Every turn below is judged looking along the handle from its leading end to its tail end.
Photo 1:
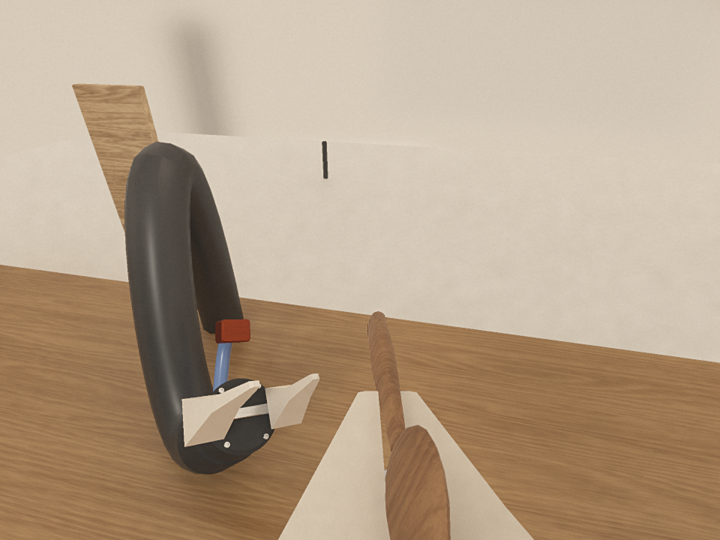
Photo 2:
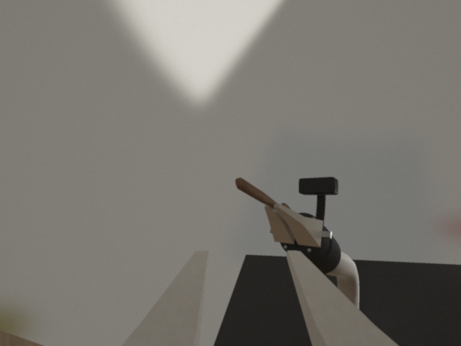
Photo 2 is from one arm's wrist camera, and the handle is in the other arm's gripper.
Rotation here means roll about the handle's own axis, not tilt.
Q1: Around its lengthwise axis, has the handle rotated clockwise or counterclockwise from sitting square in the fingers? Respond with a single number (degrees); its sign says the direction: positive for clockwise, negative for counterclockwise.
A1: -21

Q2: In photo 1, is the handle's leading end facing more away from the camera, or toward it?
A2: Away
